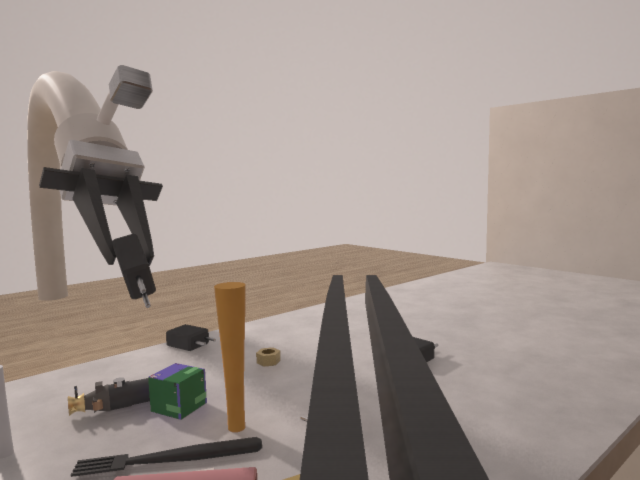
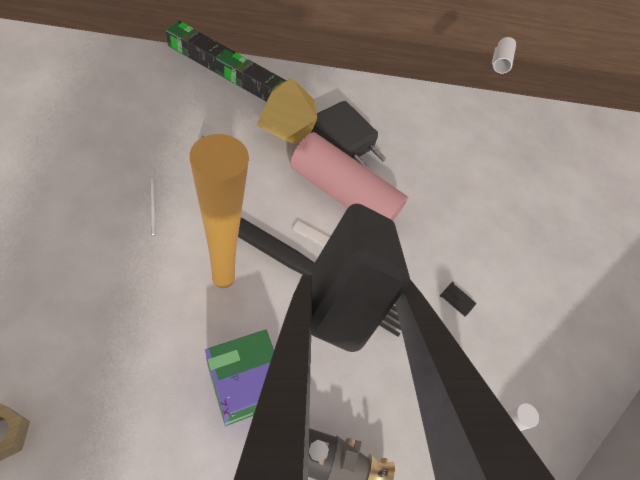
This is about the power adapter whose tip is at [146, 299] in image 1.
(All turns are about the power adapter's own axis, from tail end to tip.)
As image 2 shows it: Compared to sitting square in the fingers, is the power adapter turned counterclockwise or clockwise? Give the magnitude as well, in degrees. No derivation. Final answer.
clockwise, 28°
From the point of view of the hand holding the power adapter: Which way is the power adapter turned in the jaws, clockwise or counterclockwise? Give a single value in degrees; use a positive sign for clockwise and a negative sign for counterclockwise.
28
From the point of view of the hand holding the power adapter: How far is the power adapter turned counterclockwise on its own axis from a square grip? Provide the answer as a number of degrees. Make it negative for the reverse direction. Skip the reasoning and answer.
-28
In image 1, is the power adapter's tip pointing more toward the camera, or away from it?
toward
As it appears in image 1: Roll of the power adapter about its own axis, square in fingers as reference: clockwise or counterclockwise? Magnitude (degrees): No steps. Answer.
counterclockwise, 28°
